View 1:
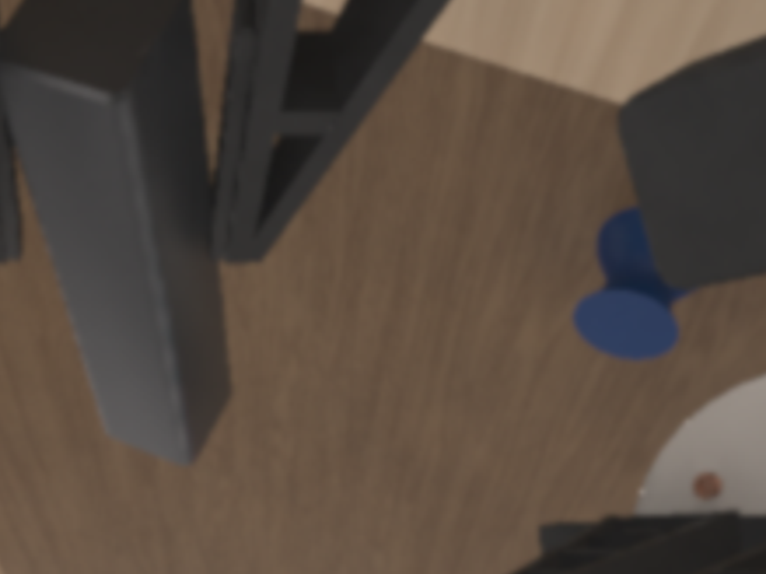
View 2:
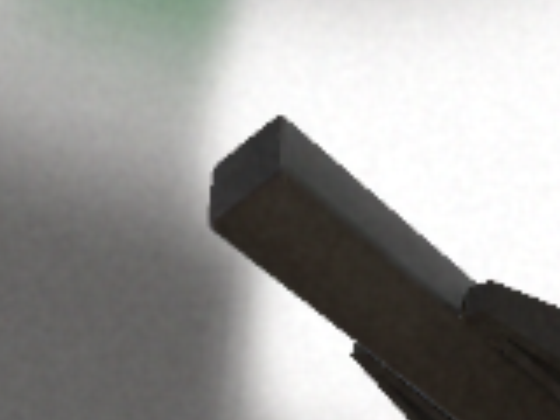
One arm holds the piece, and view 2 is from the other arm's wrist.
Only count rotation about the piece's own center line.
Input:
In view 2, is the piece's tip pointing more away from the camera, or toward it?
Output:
toward
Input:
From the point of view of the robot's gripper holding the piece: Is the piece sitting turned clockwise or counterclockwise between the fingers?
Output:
clockwise
